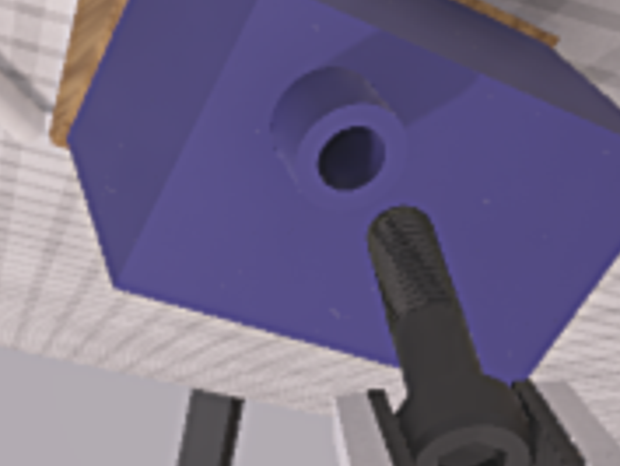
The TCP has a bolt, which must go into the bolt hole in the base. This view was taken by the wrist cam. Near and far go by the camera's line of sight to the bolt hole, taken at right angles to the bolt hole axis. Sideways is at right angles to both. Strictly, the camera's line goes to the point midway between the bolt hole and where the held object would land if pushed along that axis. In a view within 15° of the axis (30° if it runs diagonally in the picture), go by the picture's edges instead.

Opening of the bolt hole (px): [351, 159]
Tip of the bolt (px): [399, 232]
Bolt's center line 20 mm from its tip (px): [432, 342]
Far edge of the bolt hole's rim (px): [368, 183]
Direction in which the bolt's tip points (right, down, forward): [-0.06, -0.65, 0.76]
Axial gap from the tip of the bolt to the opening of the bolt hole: 17 mm
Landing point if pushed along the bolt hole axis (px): [351, 163]

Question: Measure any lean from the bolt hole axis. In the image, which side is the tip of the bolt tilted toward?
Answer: Right

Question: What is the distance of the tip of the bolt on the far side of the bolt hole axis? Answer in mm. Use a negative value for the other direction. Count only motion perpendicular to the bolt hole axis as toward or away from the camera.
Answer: 1
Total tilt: 11.1°
